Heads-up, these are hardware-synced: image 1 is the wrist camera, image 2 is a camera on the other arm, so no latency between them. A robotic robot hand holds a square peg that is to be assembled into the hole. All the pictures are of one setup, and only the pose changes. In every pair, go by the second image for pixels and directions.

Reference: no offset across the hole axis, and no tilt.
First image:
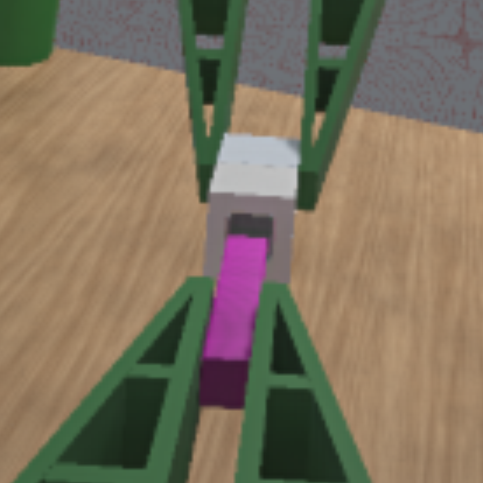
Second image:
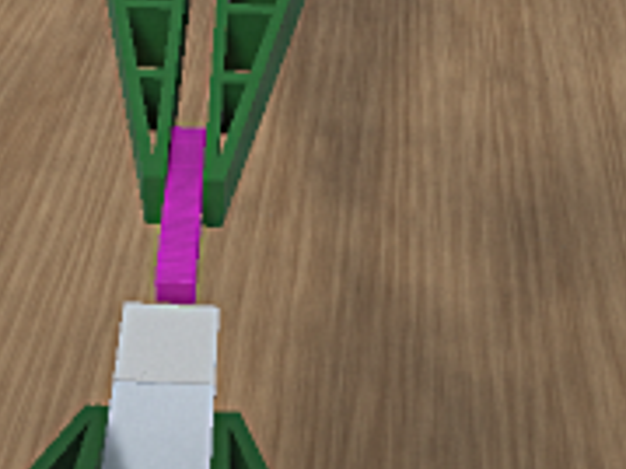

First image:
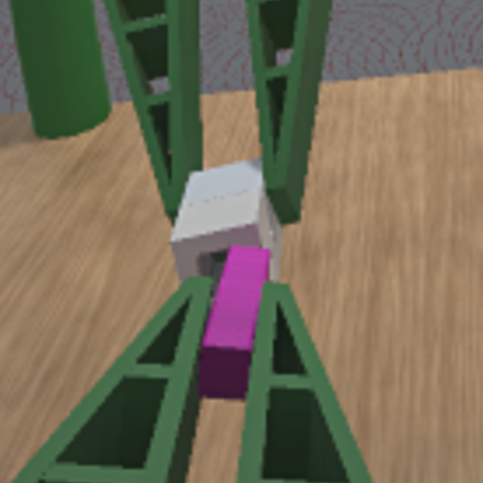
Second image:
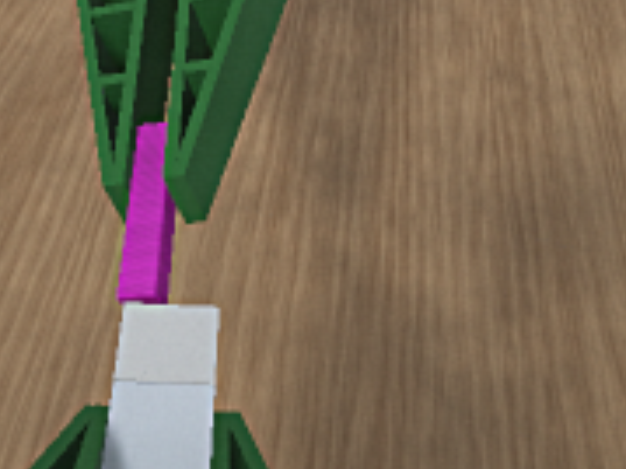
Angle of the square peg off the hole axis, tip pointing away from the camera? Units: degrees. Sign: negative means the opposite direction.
+7
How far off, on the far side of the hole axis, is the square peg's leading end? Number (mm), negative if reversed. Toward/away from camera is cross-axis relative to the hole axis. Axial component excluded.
-1.5
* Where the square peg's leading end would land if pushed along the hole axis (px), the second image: [139, 322]
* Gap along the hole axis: 3.4 mm

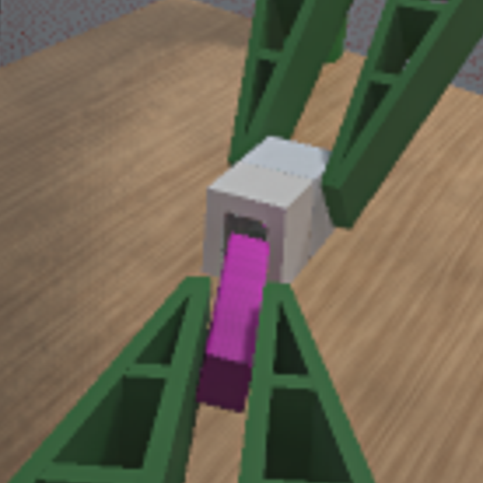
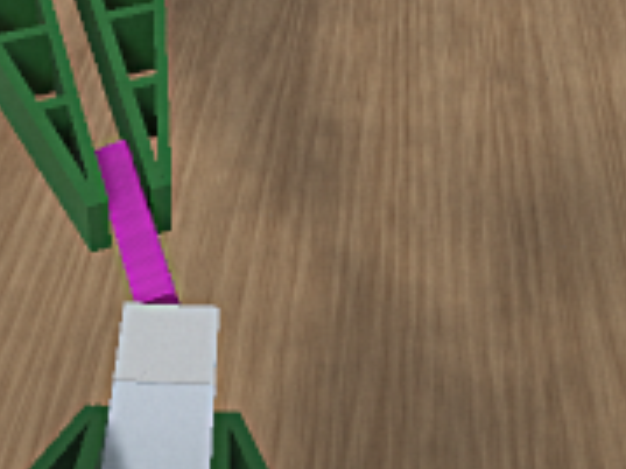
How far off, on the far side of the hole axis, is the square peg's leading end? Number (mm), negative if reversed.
+0.5
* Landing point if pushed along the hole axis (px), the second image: [156, 330]
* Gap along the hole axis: 4.3 mm

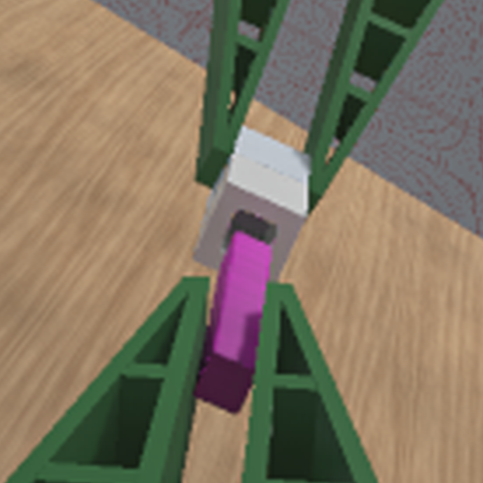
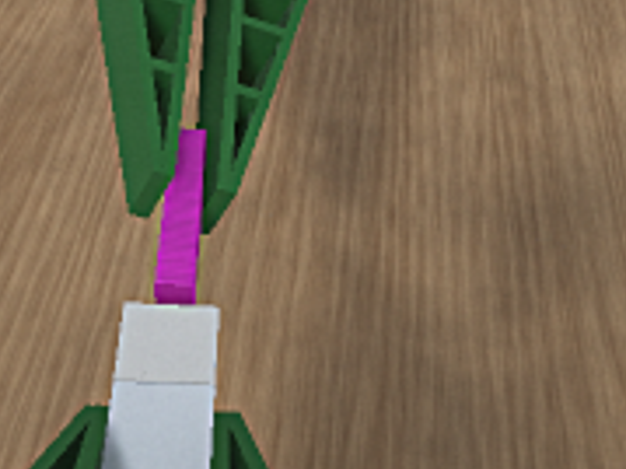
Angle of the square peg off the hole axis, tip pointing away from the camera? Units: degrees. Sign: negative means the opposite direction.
0
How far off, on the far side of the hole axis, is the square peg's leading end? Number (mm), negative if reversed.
0.0
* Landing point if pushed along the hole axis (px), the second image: [171, 330]
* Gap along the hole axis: 6.8 mm
